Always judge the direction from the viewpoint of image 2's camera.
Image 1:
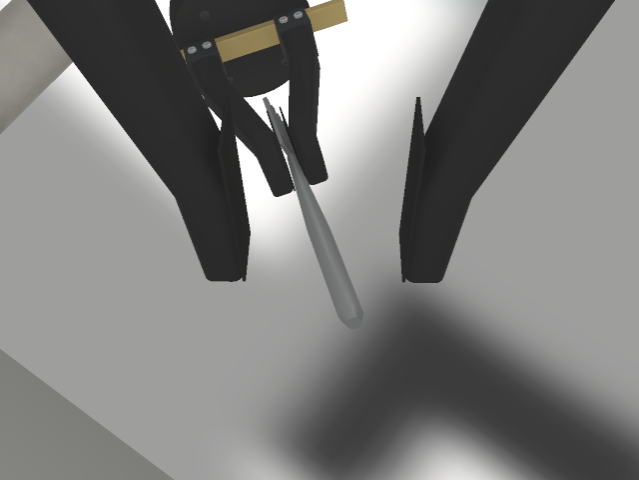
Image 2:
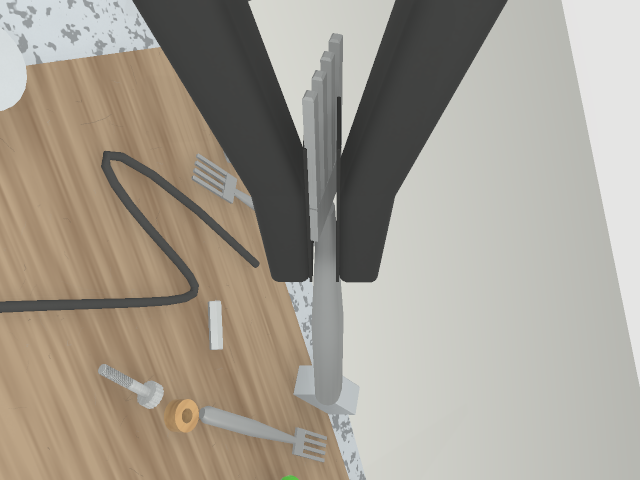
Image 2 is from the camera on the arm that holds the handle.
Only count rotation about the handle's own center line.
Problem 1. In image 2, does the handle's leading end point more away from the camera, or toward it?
Away
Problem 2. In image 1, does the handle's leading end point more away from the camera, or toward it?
Toward
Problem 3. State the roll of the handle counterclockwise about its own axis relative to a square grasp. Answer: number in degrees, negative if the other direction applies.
-15
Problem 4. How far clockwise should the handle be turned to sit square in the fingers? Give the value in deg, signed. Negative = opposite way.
-15
